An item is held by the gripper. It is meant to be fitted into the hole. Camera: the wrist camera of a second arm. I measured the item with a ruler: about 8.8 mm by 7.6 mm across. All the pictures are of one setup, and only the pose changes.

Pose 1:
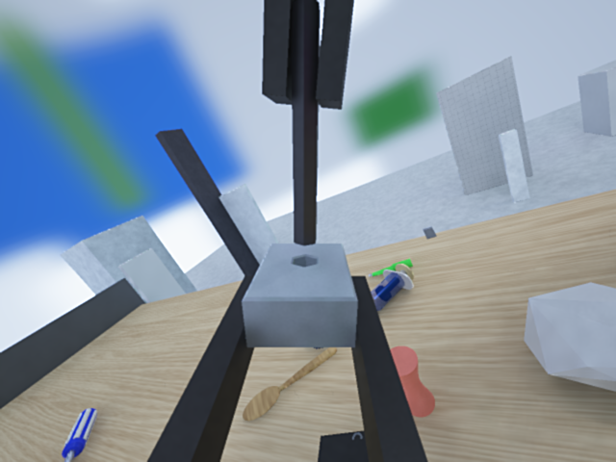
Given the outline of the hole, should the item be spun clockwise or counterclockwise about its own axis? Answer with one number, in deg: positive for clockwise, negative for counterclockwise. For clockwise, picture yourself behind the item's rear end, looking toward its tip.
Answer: -5
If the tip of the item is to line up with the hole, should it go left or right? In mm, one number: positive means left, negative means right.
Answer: 0.2
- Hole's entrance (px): (305, 260)
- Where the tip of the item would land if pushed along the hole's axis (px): (305, 256)
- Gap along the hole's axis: 5.6 mm

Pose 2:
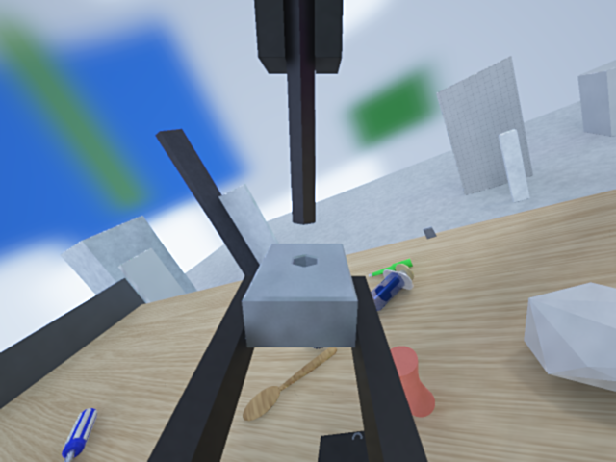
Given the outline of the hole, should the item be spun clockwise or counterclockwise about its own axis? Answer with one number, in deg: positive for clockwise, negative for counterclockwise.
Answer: 0
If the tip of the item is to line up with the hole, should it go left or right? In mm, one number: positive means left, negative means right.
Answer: 0.0
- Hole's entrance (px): (305, 260)
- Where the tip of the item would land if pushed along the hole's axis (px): (305, 260)
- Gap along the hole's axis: 14.1 mm

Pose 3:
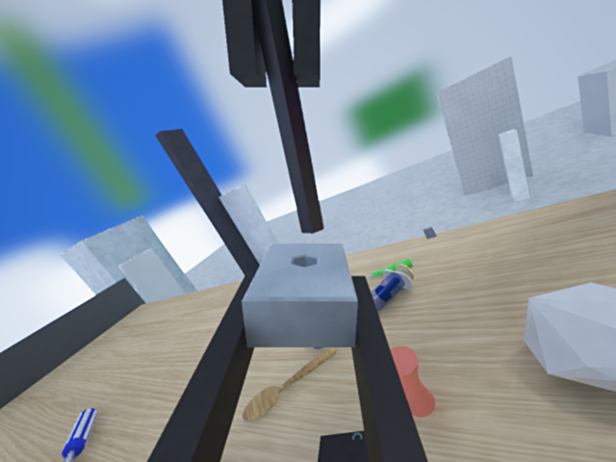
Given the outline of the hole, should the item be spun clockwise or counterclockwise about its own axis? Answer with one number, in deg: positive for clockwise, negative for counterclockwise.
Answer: 0
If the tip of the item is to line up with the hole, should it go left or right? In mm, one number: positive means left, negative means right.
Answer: 2.9
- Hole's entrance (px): (305, 260)
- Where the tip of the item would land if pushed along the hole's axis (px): (313, 260)
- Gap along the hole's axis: 11.2 mm

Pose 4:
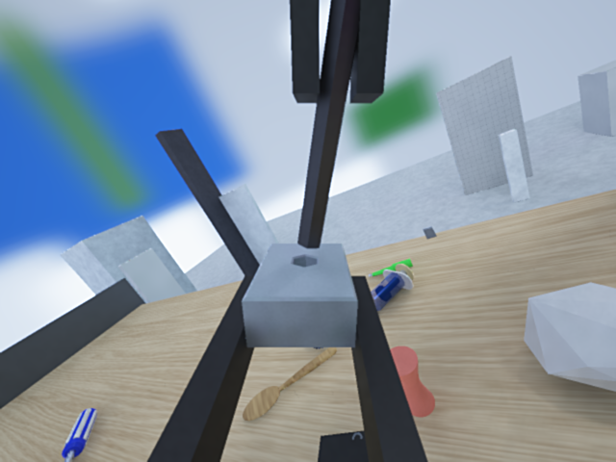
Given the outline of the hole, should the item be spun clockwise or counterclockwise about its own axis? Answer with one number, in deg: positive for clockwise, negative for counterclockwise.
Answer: -7
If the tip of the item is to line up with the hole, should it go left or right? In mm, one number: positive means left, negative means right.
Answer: 1.5
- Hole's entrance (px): (305, 260)
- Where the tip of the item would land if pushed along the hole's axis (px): (309, 260)
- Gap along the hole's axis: 6.0 mm

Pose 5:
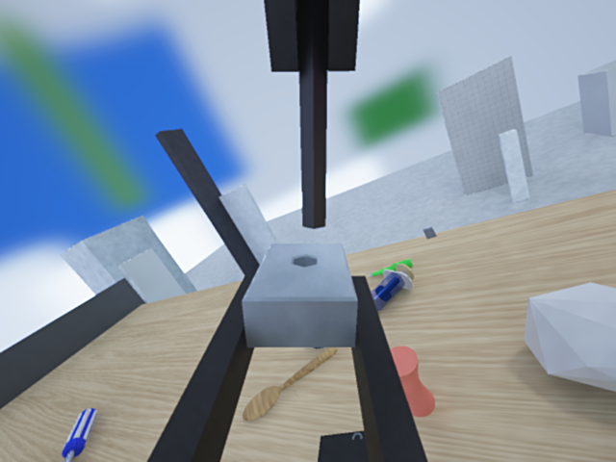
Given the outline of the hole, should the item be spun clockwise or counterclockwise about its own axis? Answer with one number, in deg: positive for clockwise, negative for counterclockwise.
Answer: 0
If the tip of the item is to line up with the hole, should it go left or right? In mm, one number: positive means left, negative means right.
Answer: 3.3
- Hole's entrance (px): (305, 260)
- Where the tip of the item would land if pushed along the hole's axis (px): (314, 261)
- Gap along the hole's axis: 13.1 mm

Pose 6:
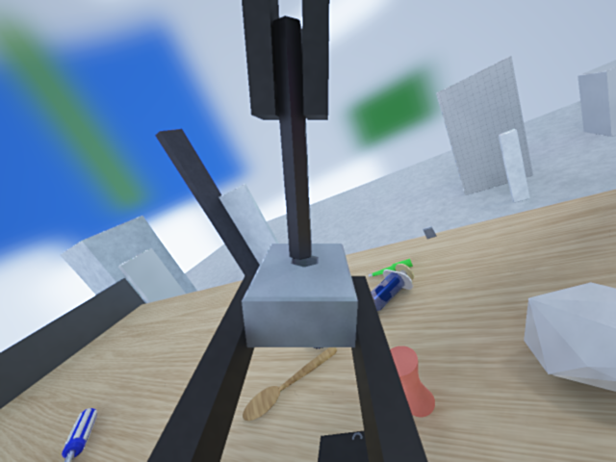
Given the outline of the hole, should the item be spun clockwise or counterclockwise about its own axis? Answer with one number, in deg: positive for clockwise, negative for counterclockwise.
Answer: -2
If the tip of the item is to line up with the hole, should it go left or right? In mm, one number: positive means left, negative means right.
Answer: -1.4
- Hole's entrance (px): (305, 260)
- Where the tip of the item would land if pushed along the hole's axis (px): (301, 259)
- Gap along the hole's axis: 1.3 mm

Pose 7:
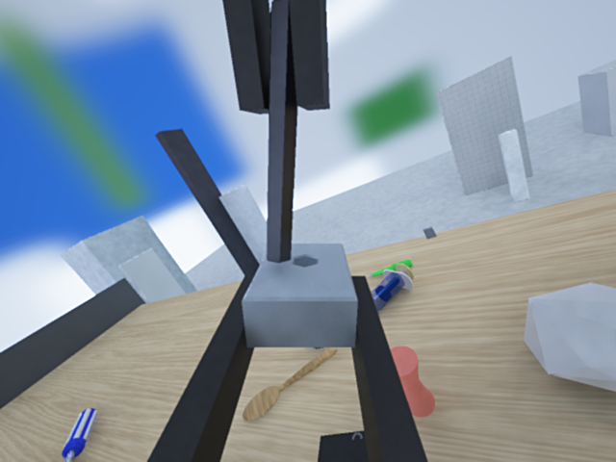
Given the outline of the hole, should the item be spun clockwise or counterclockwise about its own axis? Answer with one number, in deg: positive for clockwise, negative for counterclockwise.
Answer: 14
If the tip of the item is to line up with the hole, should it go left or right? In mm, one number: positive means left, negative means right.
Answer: -9.0
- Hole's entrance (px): (305, 260)
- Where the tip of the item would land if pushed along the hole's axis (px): (278, 267)
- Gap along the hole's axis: 3.1 mm

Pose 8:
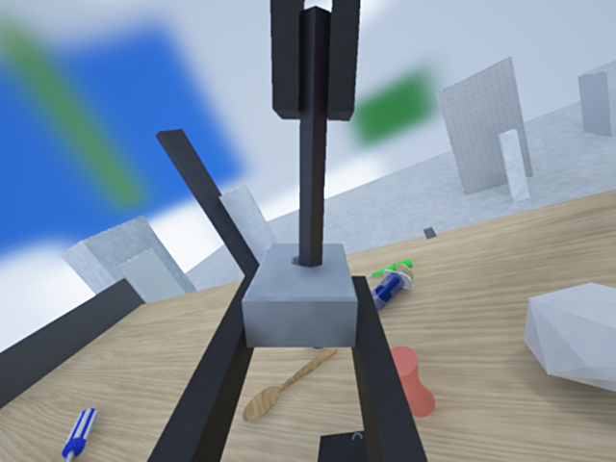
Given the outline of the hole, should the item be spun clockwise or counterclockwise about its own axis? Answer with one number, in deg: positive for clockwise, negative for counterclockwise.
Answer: -2
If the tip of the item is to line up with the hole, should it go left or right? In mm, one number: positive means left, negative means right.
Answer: 1.9
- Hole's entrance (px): (305, 260)
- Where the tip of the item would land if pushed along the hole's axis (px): (310, 266)
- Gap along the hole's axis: 1.4 mm
